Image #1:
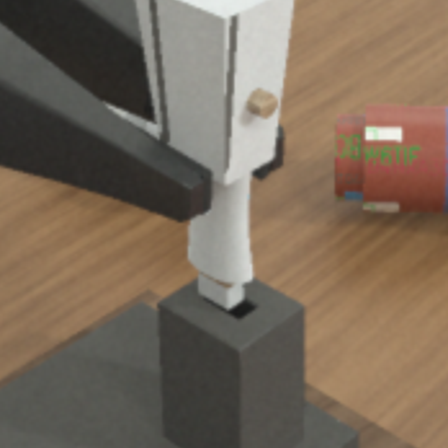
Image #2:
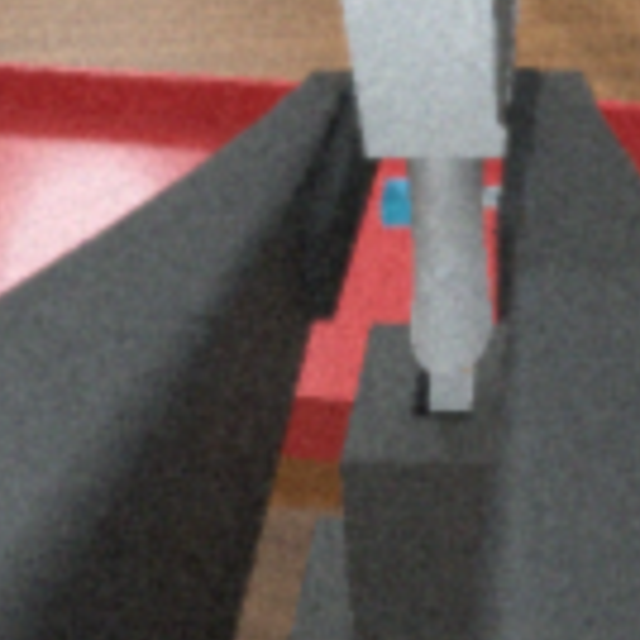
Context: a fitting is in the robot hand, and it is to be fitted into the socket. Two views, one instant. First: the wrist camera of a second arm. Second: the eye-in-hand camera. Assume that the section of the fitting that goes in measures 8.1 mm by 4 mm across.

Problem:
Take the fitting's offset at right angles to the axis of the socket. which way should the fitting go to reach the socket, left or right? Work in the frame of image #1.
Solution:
right

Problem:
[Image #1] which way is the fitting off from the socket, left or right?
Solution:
left
